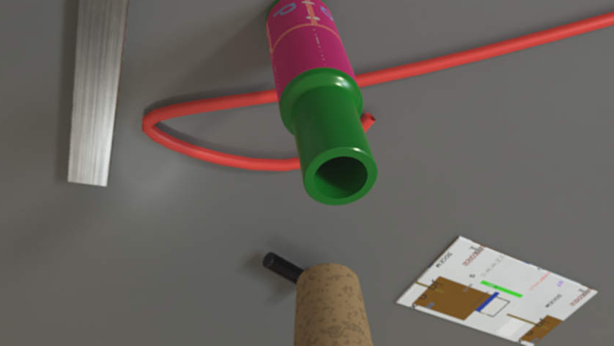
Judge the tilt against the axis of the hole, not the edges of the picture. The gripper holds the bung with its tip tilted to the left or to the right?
The tip is tilted to the right.

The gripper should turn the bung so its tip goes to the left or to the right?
So the tip goes to the left.

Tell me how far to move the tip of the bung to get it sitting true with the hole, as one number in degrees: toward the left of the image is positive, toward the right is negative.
5°

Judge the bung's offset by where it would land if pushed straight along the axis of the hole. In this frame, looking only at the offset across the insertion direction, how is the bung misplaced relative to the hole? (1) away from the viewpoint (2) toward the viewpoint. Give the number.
2

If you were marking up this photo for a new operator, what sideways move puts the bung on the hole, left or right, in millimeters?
Right, 10 mm

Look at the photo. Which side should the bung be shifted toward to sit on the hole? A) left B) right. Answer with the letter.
B

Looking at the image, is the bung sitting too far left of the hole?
Yes
